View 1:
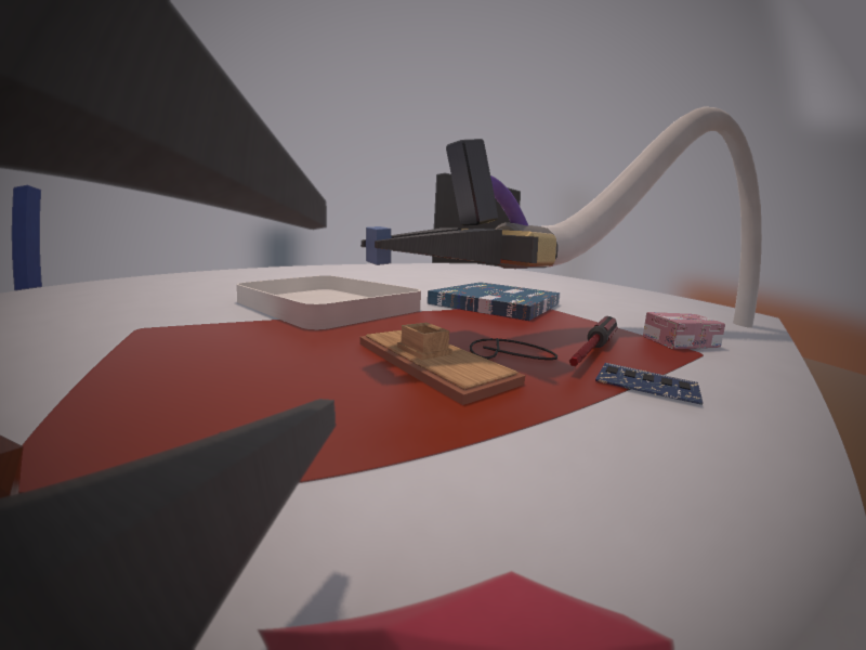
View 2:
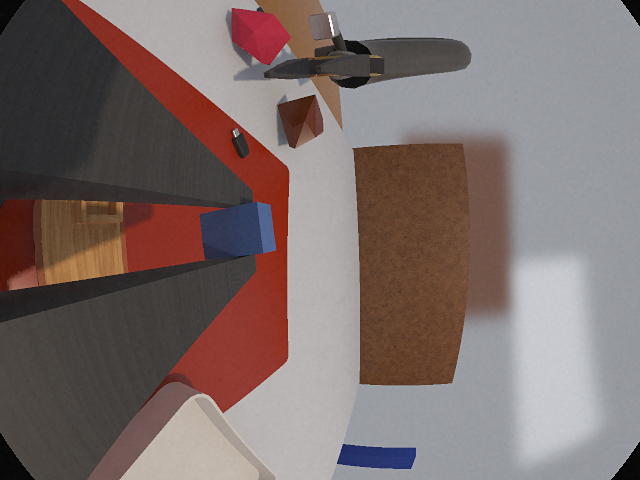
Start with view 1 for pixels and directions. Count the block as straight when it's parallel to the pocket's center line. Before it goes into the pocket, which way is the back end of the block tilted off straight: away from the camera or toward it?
The back end is tilted 8° toward the camera.

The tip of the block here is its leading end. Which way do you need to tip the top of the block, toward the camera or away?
away

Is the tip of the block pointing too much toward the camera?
No

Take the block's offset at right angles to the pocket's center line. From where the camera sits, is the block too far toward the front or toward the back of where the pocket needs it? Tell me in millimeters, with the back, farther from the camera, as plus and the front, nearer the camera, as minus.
+4.5 mm

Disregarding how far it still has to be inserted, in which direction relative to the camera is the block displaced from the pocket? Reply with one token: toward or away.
away

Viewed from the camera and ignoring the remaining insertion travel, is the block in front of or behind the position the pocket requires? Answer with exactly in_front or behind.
behind

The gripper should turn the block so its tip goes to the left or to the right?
So the tip goes to the left.

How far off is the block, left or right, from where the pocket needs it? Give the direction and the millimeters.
32.9 mm left

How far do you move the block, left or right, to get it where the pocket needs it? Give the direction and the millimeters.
32.9 mm right

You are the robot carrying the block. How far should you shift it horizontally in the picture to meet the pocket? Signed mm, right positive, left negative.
+32.9 mm
